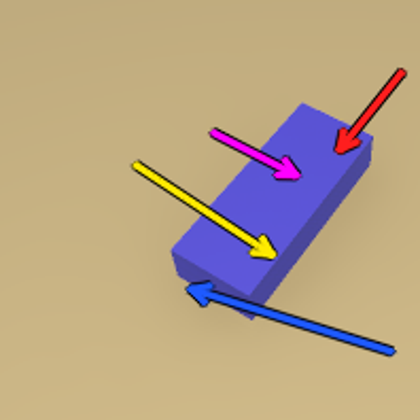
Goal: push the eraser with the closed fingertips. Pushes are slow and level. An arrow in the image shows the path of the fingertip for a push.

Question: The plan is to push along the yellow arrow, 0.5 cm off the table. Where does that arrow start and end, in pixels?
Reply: From (136, 165) to (271, 254)

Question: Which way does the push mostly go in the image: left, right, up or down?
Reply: right

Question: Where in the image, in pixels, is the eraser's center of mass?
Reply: (278, 203)

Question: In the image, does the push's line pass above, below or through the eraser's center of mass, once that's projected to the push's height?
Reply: Below it

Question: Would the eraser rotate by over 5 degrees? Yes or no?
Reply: Yes
